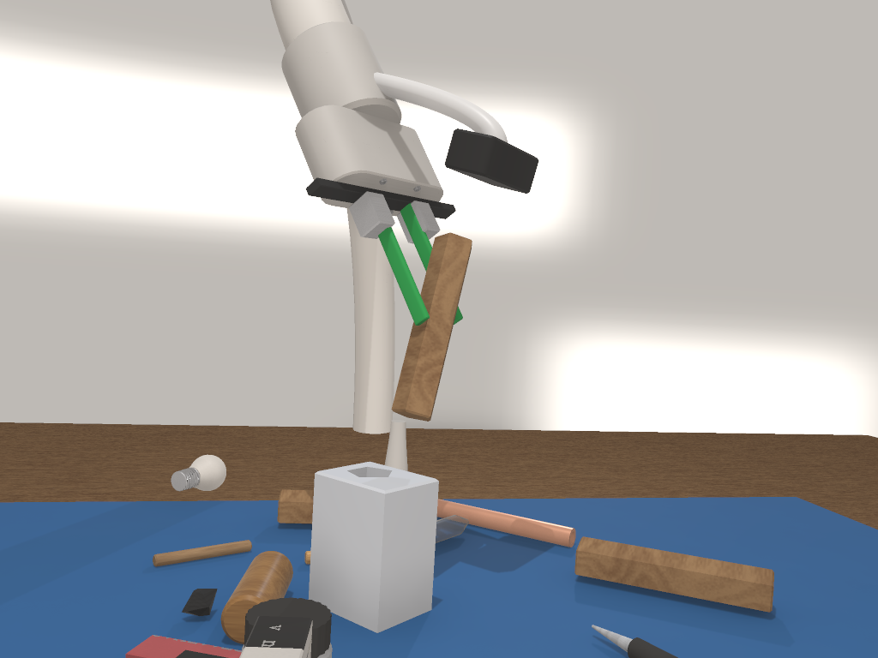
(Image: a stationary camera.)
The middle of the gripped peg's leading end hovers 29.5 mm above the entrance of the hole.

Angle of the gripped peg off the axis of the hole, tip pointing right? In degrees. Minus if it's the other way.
-11
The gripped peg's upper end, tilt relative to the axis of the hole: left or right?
Right
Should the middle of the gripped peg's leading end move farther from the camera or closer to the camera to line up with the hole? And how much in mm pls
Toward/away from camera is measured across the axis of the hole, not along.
Unclear from this view: somewhere between 30.0 mm closer and 19.0 mm closer. I'd look again from closer, or from another side.
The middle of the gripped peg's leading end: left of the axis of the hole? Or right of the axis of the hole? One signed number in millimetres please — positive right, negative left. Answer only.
+23.0
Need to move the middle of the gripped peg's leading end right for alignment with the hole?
No
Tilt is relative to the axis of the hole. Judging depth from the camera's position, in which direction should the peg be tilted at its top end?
Toward the camera's position
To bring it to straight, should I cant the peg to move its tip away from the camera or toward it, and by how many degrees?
Tip away from the camera, 17°
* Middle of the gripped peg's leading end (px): (412, 416)
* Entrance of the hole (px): (370, 472)
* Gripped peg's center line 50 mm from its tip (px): (431, 339)
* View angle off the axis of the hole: 76°
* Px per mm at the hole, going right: 1.7
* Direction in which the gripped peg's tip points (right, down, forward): [-0.23, 0.94, -0.26]
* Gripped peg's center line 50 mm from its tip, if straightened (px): (417, 334)
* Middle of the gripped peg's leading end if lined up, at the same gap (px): (373, 421)
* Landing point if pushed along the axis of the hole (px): (409, 463)
